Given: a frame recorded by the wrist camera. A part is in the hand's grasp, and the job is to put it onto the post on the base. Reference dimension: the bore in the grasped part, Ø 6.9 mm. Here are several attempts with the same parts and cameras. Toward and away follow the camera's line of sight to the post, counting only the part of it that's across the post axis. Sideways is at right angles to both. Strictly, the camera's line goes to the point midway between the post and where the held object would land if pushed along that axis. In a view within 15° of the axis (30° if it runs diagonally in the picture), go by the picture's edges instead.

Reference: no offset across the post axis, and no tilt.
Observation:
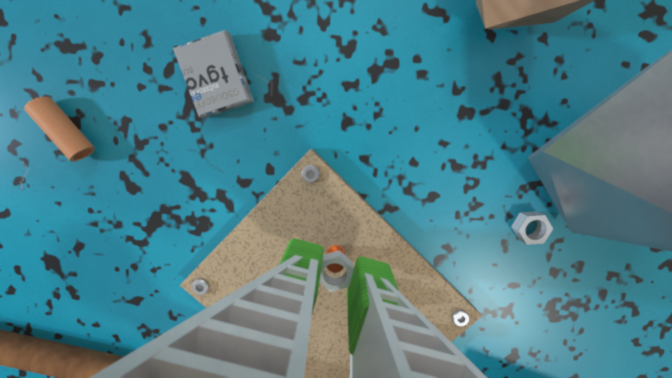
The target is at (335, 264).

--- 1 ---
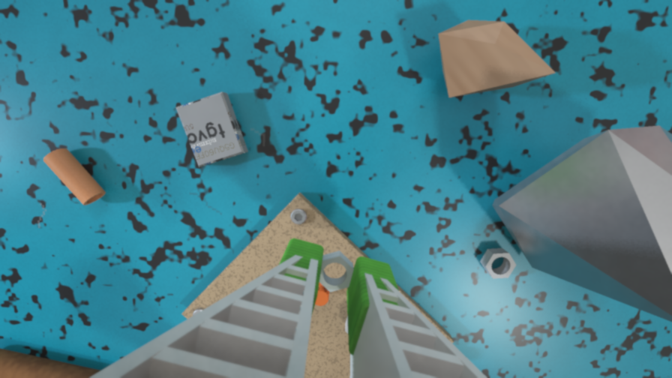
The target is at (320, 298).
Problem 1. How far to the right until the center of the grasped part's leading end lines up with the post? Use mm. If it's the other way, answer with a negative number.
-3.8

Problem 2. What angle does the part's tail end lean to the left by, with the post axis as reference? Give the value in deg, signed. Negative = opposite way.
-1
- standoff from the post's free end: 11.4 mm

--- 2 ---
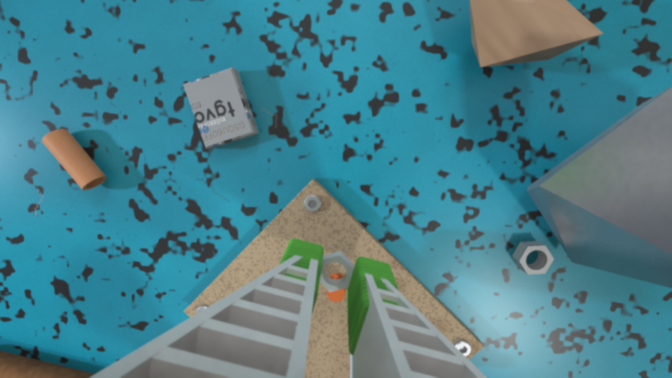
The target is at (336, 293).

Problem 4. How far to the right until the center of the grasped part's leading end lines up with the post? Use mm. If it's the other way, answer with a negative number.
+0.8

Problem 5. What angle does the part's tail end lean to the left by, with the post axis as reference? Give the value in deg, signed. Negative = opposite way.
+2
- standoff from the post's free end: 2.0 mm

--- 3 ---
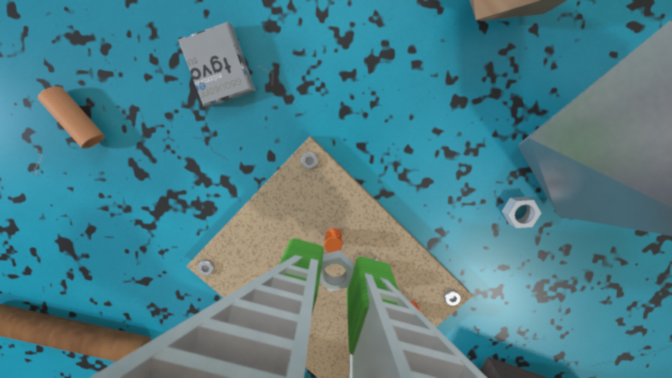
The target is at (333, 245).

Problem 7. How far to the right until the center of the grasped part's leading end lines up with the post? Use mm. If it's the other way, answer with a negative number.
-1.1

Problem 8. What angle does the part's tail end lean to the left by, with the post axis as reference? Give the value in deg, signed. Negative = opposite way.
0
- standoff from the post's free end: 8.6 mm

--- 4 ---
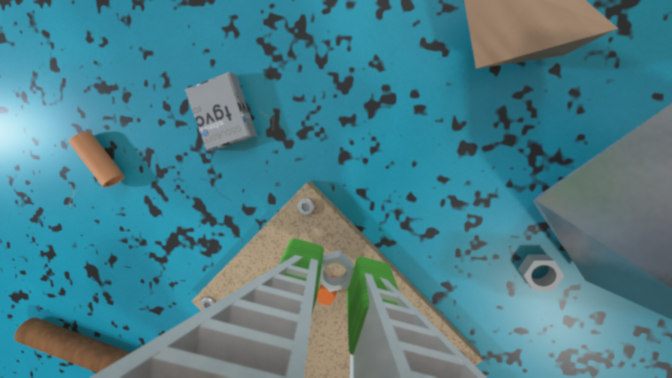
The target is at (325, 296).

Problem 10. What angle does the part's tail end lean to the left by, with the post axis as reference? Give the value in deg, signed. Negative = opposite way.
-9
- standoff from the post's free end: 1.7 mm

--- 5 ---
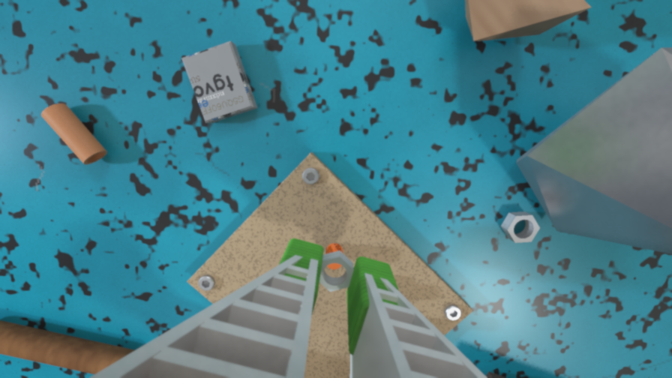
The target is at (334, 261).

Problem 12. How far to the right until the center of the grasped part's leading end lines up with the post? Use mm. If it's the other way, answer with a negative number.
-0.4

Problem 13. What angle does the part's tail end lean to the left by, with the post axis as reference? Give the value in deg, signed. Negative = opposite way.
0
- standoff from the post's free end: 8.0 mm
